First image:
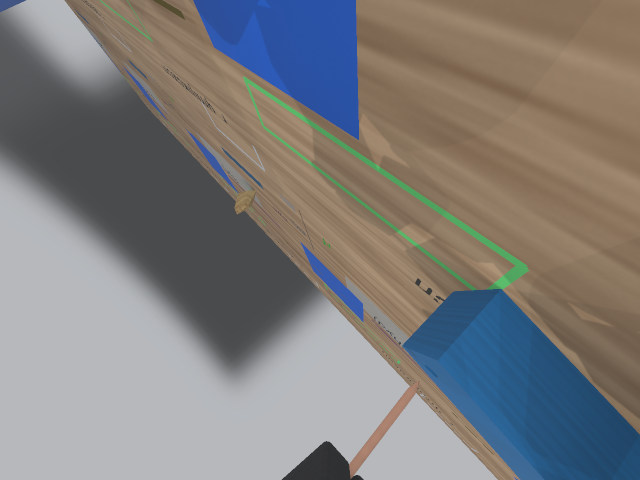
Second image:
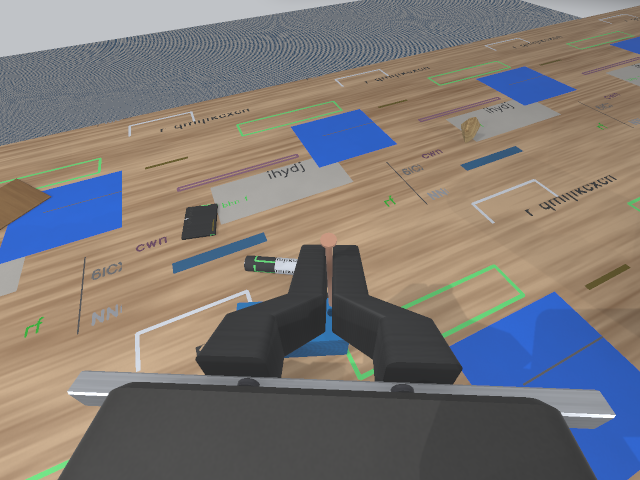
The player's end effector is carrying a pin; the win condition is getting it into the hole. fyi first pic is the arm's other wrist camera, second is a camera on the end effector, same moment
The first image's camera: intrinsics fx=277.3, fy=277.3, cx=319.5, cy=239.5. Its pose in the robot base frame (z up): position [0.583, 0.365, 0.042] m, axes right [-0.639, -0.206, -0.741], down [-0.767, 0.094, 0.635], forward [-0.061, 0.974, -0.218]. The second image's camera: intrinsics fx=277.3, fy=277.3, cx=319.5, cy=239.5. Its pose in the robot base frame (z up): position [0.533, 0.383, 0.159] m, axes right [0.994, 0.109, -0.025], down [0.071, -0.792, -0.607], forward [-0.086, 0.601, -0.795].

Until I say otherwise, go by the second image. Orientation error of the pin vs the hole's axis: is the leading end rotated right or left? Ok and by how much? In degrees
1° right
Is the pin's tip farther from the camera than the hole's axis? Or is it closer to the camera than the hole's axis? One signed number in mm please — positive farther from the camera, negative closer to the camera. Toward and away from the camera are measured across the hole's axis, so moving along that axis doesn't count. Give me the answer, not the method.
+1.3
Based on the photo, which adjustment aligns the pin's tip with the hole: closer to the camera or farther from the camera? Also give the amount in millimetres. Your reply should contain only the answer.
1.3 mm closer
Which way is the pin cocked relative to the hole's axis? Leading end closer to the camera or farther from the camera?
Farther
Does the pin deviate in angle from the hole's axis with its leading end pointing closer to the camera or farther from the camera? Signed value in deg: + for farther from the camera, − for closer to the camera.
+5
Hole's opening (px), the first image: (431,371)
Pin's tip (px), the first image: (419,381)
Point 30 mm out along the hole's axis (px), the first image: (356,455)
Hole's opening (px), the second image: (331,312)
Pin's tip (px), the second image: (331,306)
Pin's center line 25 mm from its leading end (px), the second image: (330,286)
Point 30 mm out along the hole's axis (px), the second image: (332,283)
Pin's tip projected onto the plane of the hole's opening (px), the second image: (331,310)
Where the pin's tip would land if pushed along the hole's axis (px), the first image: (429,370)
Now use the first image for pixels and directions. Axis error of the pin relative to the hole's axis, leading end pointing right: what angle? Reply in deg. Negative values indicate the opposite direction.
-4
